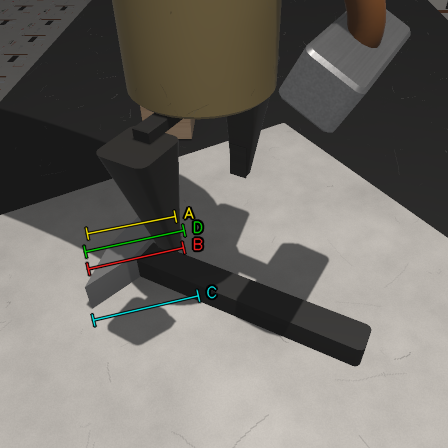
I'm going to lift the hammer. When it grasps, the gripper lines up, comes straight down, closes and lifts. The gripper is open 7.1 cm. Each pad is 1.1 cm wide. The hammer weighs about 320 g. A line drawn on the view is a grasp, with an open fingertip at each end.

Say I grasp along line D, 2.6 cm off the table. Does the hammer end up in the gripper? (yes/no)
no
